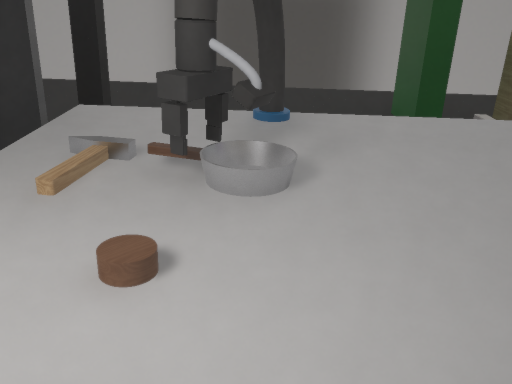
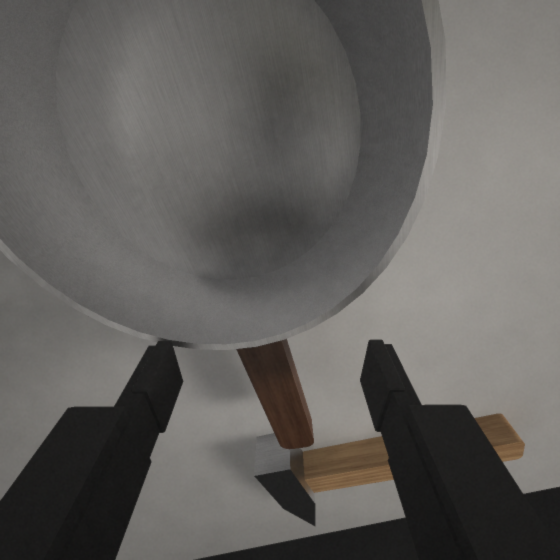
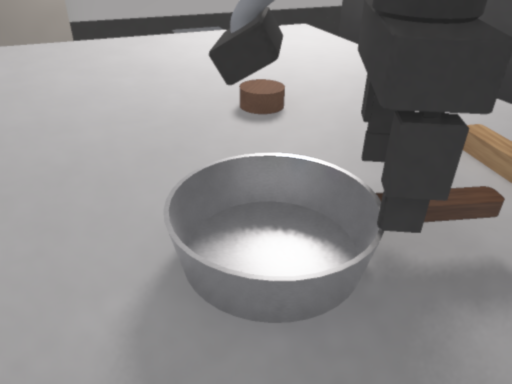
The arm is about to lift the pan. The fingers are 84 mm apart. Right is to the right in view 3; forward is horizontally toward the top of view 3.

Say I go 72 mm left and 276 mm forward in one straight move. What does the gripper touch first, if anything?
Nothing
